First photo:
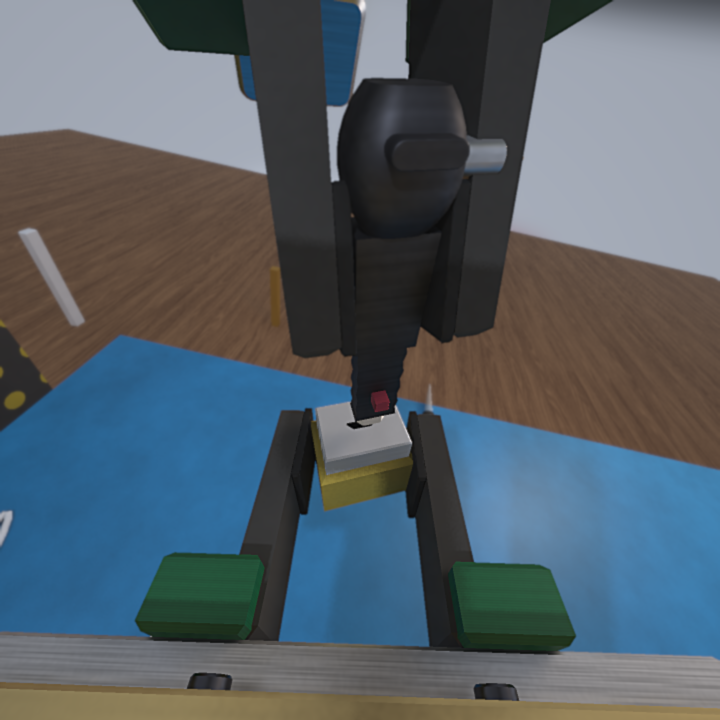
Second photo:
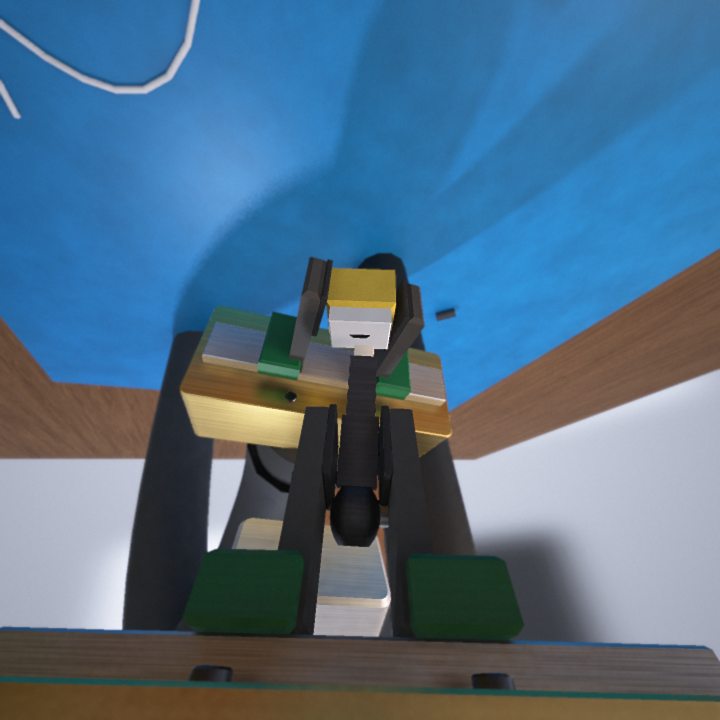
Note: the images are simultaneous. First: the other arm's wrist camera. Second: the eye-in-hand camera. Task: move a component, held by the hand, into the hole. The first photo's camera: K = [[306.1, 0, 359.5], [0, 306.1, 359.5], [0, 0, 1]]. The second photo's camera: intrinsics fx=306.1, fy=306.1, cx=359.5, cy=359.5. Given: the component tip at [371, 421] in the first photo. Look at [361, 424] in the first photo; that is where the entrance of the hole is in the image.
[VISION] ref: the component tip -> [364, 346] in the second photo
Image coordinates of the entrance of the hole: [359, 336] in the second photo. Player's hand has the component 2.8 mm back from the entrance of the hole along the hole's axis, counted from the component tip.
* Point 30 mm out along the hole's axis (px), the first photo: [368, 320]
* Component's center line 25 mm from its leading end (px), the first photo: [379, 339]
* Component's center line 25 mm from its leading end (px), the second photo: [360, 418]
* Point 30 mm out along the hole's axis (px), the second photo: [355, 422]
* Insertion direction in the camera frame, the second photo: [0.04, -0.85, 0.53]
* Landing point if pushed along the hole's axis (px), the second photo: [364, 339]
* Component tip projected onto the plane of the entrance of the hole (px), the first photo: [370, 428]
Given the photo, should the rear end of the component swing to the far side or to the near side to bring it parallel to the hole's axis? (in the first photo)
Far side
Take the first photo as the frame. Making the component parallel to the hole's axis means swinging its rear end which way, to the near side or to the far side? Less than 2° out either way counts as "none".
Far side
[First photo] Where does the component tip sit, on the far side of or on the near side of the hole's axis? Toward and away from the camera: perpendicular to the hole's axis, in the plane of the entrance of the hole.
Near side
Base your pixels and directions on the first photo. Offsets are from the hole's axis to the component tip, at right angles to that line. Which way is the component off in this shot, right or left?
It's off to the right.
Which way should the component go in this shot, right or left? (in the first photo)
It should go left.
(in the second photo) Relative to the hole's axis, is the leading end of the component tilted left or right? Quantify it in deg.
Right, 1°
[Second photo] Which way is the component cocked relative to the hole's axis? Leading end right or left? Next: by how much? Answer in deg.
Right, 1°
